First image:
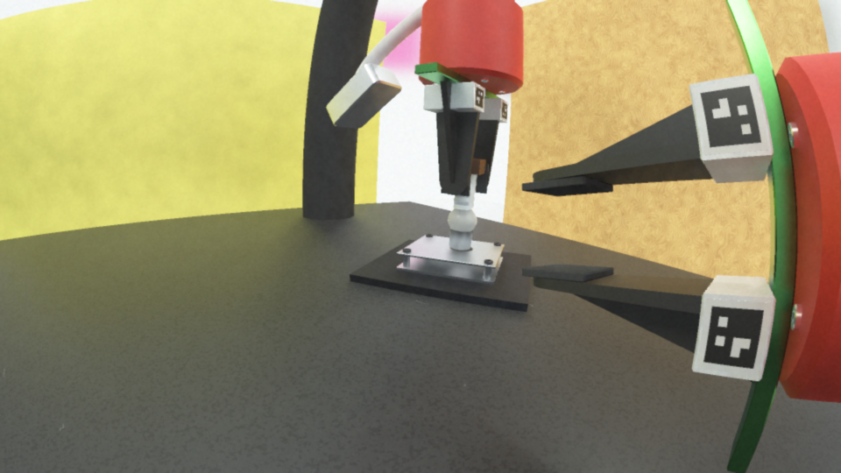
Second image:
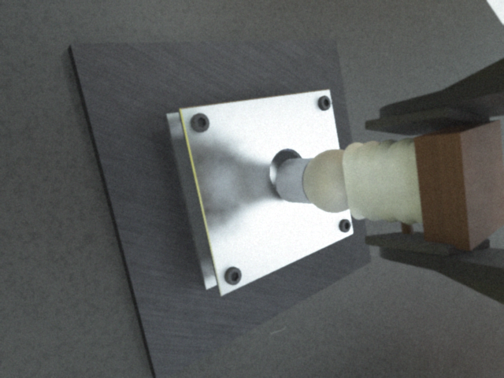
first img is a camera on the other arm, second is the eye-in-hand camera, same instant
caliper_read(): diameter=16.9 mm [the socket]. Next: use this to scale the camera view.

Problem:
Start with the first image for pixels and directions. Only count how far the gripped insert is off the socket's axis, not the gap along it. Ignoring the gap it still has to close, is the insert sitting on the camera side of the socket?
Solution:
Yes
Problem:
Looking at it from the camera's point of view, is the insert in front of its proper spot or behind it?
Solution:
front
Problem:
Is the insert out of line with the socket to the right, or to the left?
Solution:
left
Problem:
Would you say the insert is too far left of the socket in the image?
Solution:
Yes
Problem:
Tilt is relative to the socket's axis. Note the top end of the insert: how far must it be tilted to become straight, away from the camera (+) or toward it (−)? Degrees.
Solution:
2°
